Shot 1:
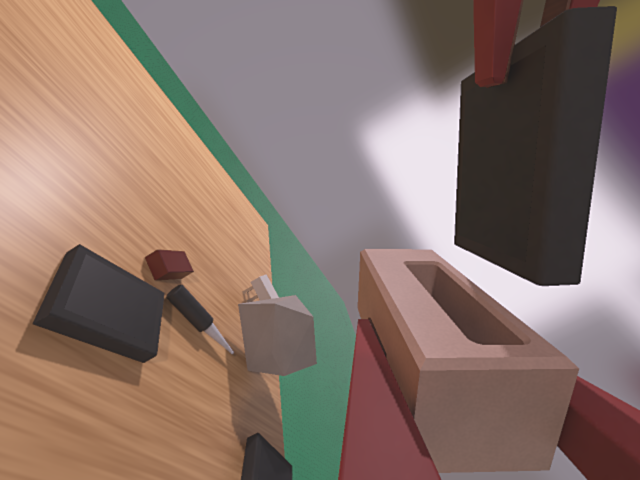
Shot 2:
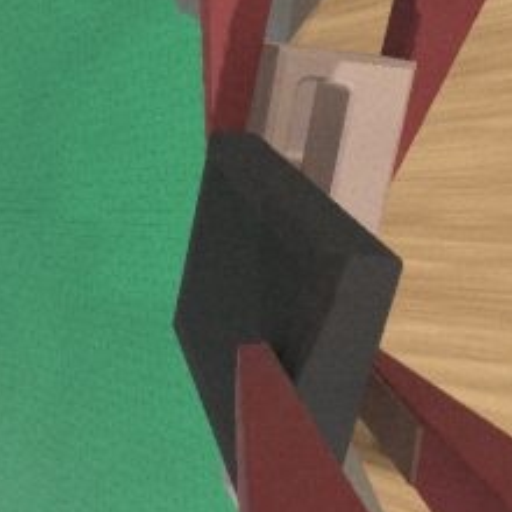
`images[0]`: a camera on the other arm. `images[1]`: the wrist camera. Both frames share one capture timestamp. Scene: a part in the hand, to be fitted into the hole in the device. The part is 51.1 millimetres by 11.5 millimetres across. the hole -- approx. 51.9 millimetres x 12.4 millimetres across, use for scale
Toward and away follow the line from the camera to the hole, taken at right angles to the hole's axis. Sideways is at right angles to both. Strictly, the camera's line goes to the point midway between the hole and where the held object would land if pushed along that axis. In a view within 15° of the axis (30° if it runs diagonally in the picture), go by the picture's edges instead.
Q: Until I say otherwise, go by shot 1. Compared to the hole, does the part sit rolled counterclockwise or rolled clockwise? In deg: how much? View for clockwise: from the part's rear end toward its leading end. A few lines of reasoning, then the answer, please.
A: Across its leading end, its midline runs from [485, 260] to [519, 258]
Matched to the hole, that would run from [485, 260] to [518, 258]
So it's rolled about 1° clockwise
Answer: Clockwise, 1 degree

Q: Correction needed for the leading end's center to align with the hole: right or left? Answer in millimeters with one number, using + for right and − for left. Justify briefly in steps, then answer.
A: Leading end at [502, 259], hole at [450, 291]
Gap along the axis ≈ 6.0 mm
Pushed straight in, it lands at [499, 276]
Its miss has a component of 45.4 px right
Scale that way ≈ 3.48 px/mm
Offset = 45.4 / 3.48 = 13.0 mm
Answer: -13.0

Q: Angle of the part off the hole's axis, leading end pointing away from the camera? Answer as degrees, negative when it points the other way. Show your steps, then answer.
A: Leading end at [502, 259]
50 mm back along its center line: [514, 102]
If it were straight, that would be at [532, 99]
The difference has a component of 1.0 px away from the camera
At about 0.56 px/mm, that's 1.0 / 0.56 = 1.8 mm
Its rear end leans asin(1.8 / 50) = 2° that way, so its leading end points toward the camera
Answer: -2

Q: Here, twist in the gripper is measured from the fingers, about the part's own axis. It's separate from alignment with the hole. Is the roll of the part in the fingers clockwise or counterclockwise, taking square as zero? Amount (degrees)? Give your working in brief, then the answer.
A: Across its leading end, its midline runs from [485, 260] to [519, 258]
Square in the fingers, that would run from [486, 260] to [517, 258]
So it's rolled about 6° clockwise
Answer: Clockwise, 6 degrees

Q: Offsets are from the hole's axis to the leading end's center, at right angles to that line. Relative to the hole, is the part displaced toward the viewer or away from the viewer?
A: Away from the viewer

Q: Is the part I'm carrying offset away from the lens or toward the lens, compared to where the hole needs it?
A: It's offset away from the lens.

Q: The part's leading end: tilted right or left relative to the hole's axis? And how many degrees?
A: Right, 5 degrees

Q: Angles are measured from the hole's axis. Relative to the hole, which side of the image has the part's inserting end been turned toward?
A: Right
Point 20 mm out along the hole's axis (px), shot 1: [459, 227]
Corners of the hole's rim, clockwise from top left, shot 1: [404, 261], [436, 261], [529, 341], [474, 342]
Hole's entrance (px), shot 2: [307, 190]
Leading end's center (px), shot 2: [214, 235]
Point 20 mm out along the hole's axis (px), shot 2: [339, 215]
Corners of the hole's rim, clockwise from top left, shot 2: [301, 79], [353, 85], [312, 292], [263, 288]
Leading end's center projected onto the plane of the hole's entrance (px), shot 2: [208, 227]
